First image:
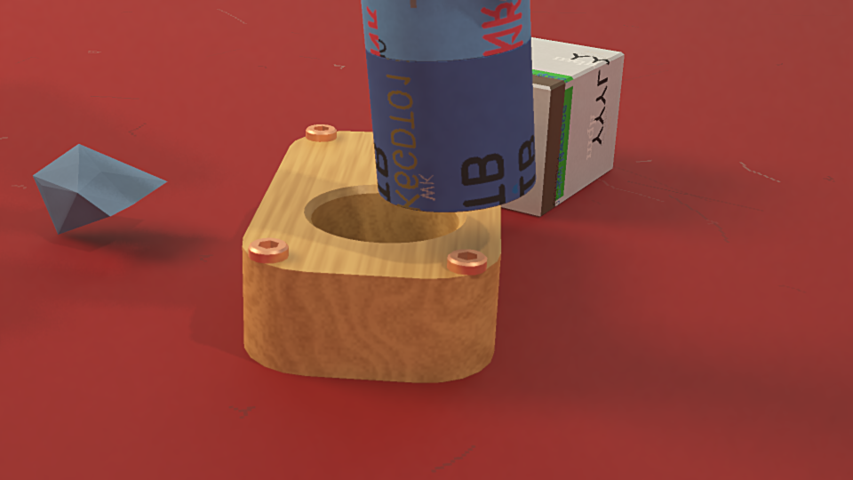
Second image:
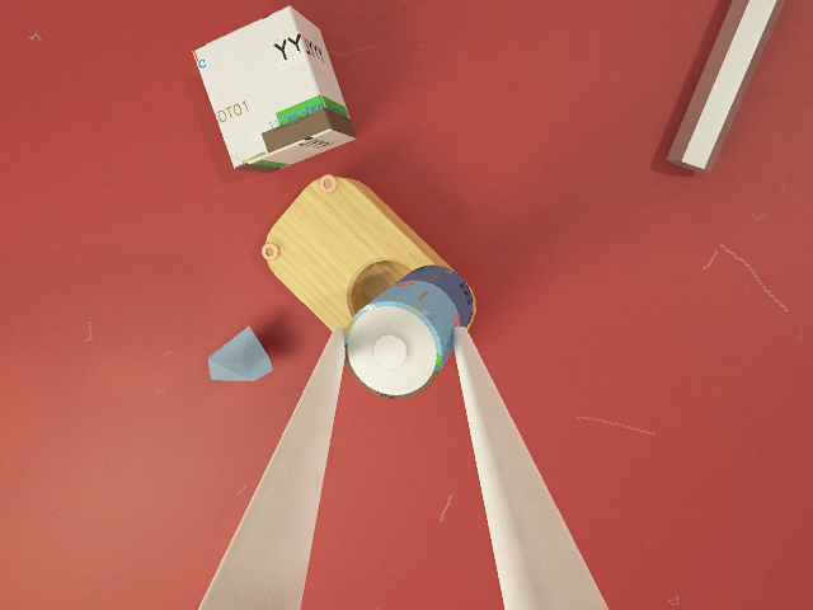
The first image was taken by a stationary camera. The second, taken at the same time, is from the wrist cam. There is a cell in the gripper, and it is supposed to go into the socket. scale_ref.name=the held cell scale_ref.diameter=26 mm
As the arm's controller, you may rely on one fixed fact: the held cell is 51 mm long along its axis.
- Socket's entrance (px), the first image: [385, 212]
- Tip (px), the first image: [456, 184]
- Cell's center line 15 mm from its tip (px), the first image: [451, 96]
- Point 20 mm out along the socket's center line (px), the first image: [388, 103]
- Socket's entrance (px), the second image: [386, 298]
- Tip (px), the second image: [433, 304]
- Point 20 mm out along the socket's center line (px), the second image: [372, 308]
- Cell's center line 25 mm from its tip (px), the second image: [415, 324]
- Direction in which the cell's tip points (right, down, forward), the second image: [0.26, -0.24, 0.94]
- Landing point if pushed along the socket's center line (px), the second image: [438, 299]
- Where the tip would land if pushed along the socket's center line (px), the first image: [453, 243]

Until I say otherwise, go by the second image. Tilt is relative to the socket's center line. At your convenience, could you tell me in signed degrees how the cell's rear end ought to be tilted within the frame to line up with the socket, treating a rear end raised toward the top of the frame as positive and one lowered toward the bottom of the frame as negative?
+5.1°

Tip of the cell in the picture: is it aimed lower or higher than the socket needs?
higher

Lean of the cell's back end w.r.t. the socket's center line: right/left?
Left

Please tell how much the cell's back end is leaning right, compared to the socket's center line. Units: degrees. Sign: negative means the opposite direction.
-3.5

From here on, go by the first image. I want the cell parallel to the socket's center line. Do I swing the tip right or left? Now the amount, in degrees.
6.2° left

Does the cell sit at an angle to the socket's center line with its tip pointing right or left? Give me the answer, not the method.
Right
